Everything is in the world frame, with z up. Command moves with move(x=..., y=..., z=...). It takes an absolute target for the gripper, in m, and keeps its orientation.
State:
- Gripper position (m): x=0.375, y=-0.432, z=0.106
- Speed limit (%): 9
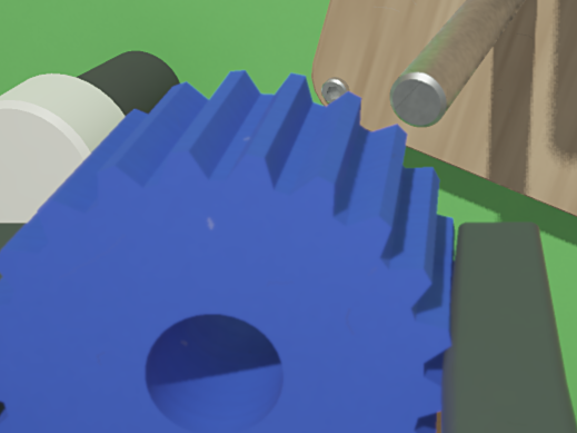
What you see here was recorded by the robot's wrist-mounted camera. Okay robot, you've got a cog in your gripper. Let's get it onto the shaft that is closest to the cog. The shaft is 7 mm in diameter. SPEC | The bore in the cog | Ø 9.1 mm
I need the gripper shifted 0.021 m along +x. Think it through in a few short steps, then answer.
Now at x=0.375, y=-0.432, z=0.106
Move by x=0.021, y=0.000, z=0.000
x: 0.375 + 0.021 = 0.396
y: -0.432 + 0.000 = -0.432
z: 0.106 + 0.000 = 0.106
Answer: move(x=0.396, y=-0.432, z=0.106)
